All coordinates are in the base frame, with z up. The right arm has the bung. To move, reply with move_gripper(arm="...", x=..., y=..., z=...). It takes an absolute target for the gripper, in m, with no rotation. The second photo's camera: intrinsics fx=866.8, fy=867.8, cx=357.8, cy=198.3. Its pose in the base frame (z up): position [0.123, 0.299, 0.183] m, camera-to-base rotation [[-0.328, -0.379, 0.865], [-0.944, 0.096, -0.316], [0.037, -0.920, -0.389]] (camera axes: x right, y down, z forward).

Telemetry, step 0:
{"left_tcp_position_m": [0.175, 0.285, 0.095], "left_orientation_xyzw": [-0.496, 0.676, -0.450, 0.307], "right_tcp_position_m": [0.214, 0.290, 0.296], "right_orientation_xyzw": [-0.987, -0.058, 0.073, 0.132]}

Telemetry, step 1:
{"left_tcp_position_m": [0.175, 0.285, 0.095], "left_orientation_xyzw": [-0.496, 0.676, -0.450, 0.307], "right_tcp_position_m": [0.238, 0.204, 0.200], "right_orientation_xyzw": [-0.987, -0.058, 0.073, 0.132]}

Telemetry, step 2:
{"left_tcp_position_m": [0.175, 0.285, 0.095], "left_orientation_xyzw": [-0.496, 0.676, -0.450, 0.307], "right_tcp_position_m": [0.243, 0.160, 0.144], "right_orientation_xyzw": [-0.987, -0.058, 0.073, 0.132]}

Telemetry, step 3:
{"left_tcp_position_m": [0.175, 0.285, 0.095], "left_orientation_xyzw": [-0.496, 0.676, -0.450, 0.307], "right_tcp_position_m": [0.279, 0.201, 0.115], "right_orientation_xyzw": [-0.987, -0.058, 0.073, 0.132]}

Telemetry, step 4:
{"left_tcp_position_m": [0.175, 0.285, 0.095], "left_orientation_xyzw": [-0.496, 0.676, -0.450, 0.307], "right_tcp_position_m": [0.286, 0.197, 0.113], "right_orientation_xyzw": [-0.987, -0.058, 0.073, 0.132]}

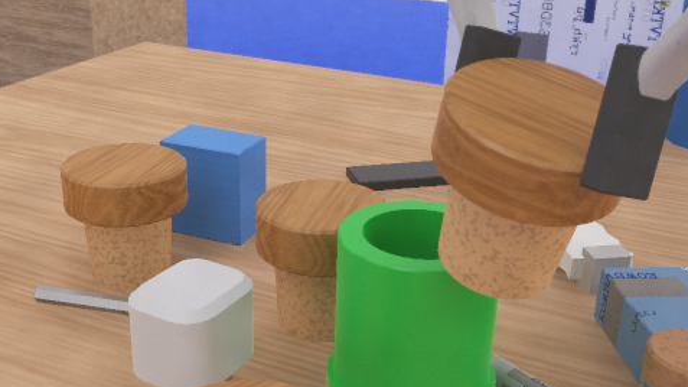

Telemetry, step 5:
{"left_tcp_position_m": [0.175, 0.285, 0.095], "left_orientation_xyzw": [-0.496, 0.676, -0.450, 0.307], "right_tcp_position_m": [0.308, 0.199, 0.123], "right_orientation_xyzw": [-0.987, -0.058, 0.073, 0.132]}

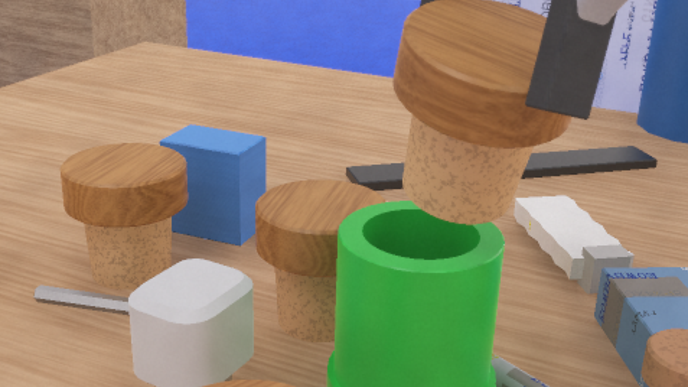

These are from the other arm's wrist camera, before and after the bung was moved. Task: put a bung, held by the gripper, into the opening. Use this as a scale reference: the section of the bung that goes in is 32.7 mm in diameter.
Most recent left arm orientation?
[-0.496, 0.676, -0.450, 0.307]
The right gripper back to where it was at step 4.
move_gripper(arm="right", x=0.286, y=0.197, z=0.113)
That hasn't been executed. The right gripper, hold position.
move_gripper(arm="right", x=0.308, y=0.199, z=0.123)
